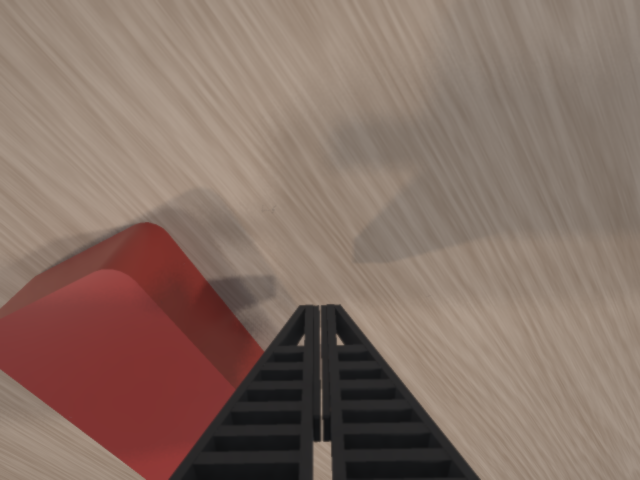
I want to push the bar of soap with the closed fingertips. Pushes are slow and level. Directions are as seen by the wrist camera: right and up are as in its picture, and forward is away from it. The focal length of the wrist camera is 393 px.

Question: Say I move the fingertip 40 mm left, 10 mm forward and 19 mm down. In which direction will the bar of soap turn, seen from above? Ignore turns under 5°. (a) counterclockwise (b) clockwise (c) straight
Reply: c

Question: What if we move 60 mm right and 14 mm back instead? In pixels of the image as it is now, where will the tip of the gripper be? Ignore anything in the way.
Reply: [573, 328]

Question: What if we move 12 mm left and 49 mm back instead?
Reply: [239, 380]
